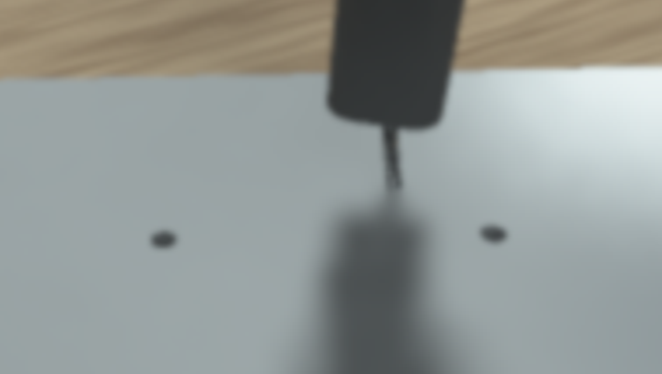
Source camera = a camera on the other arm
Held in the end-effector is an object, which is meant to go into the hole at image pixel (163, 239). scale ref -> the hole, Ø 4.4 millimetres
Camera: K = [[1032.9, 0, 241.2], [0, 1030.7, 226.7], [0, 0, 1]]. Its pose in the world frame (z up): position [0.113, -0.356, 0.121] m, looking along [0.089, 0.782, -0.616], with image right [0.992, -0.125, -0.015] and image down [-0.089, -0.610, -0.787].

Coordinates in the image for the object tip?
(394, 189)
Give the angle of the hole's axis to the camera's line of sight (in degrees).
51°
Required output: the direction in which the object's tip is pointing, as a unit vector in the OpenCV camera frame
[0.13, 0.92, 0.37]
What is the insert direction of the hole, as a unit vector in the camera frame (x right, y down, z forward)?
[0.02, 0.79, 0.62]
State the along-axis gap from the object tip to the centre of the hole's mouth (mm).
0.6 mm
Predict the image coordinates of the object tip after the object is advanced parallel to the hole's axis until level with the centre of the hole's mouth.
(394, 191)
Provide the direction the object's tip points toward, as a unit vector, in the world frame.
[0.08, -0.29, -0.95]
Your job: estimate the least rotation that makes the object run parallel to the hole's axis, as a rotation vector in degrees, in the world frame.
[17, 5, 0]
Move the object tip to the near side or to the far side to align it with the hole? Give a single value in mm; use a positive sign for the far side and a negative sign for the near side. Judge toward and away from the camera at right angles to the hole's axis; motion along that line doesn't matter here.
-13.6
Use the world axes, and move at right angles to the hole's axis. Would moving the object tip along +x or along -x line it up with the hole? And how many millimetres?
-x, 39.1 mm
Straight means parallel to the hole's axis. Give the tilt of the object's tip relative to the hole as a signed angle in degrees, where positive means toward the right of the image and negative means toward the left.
+7°
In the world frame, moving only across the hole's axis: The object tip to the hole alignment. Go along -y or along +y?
-y
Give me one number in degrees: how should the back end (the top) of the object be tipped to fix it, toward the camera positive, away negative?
+16°
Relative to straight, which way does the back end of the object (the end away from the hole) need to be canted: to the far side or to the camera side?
Camera side
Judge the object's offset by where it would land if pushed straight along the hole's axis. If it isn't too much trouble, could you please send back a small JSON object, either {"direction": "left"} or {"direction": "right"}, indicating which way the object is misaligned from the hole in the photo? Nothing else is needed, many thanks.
{"direction": "right"}
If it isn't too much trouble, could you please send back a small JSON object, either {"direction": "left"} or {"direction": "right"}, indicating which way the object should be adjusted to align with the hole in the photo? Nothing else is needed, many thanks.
{"direction": "left"}
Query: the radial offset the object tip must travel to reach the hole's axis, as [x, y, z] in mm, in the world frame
[-39.1, -7.3, 0.0]
